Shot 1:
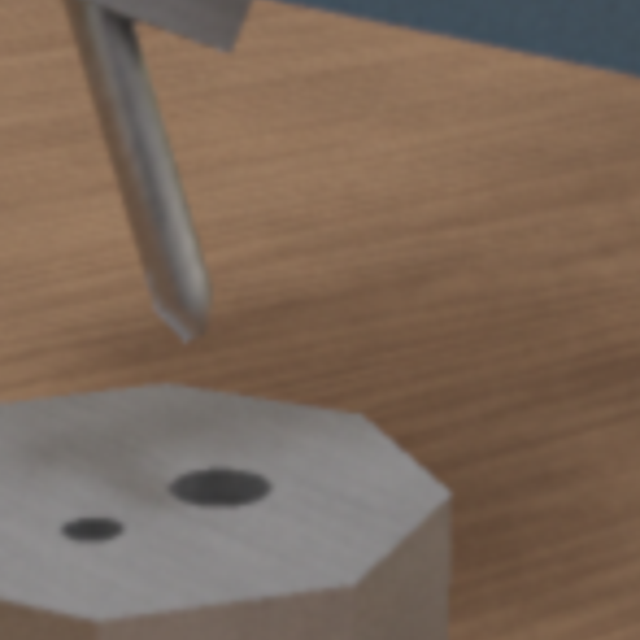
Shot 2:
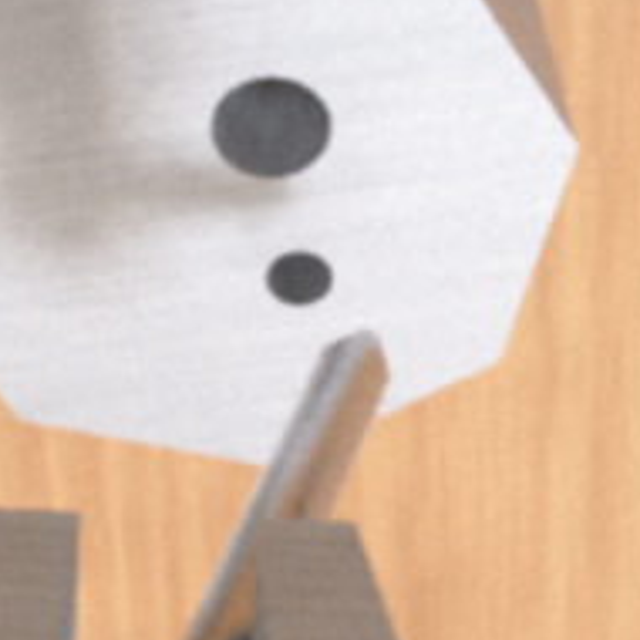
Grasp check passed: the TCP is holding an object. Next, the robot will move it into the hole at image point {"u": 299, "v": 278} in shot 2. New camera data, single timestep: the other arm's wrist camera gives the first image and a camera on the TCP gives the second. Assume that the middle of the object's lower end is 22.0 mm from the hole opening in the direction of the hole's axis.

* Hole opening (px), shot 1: (92, 529)
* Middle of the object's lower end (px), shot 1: (195, 337)
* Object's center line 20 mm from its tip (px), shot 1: (142, 160)
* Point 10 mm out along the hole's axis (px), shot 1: (89, 445)
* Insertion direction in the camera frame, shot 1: [0.04, 0.95, 0.31]
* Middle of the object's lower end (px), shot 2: (368, 339)
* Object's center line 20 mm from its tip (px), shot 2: (292, 503)
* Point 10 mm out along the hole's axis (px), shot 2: (302, 342)
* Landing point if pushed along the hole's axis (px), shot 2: (354, 194)
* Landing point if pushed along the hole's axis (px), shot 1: (198, 526)
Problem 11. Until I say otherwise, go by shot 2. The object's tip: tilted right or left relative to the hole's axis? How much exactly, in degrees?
22° right
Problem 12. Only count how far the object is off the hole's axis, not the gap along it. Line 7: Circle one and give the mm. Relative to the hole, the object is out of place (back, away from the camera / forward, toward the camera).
Forward, toward the camera, 10 mm
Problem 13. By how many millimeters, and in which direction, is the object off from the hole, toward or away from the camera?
10 mm toward the camera
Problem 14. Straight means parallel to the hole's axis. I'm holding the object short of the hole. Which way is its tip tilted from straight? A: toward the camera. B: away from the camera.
A
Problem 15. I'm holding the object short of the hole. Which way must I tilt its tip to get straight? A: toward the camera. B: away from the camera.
B
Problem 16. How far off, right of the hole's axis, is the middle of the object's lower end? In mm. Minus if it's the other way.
6
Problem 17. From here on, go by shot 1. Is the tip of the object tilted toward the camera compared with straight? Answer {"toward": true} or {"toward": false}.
{"toward": true}
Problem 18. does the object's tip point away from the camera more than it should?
no
